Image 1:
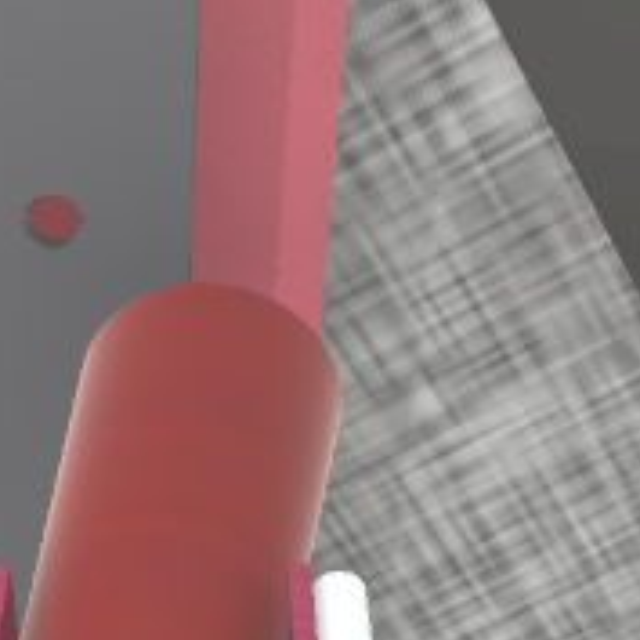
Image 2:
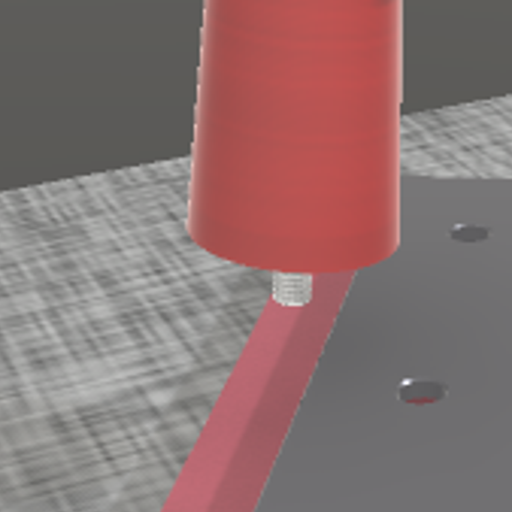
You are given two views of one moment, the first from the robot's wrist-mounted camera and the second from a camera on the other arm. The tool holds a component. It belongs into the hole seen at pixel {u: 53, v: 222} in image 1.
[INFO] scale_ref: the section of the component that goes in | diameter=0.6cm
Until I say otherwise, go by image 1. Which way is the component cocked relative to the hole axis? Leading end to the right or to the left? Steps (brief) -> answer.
Leading end at (222, 349)
50 mm back along its center line: (163, 612)
If it were straight, that would be at (224, 595)
The difference has a component of 57.5 px to the left
At about 10.1 px/mm, that's 57.5 / 10.1 = 5.7 mm
Its back end leans asin(5.7 / 50) = 7° that way, so its leading end points to the right
=> right
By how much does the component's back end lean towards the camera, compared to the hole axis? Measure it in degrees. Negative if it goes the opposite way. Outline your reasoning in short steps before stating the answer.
Leading end at (222, 349)
50 mm back along its center line: (163, 612)
If it were straight, that would be at (224, 595)
The difference has a component of 25.2 px further from the camera
At about 8.03 px/mm, that's 25.2 / 8.03 = 3.1 mm
Its back end leans asin(3.1 / 50) = 4° that way, so its leading end points nearer to the camera
=> -4
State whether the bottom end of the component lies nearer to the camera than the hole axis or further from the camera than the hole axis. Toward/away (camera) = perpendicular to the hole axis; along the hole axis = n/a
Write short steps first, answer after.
Image 1: leading end at (222, 349), hole at (53, 222)
Image 2: leading end at (291, 298), hole at (421, 390)
Let g be the gap along the axis, d the offset away from image 1's camera, and s the offset to the right in image 1
s ≈ 22.5 mm
In image 1 it looks 10.8 mm out along the axis: 0.42 g + 0.9 d - 0.12 s = 10.8
In image 2 it looks 15.1 mm out along the axis: 0.87 g + 0.47 d + 0.12 s = 15.1
Solving: g = 8.2 mm, d = 11.2 mm
=> further
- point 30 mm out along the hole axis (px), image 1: (29, 336)
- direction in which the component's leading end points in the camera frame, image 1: [0.09, -0.54, 0.83]
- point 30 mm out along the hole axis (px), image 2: (411, 202)
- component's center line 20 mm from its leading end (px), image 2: (296, 174)
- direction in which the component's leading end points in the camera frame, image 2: [-0.12, 0.85, 0.51]
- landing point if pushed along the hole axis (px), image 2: (296, 344)
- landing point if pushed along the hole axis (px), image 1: (221, 319)
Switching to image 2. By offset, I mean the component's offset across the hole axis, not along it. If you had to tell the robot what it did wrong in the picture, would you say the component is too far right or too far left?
I'd say it's too far left.
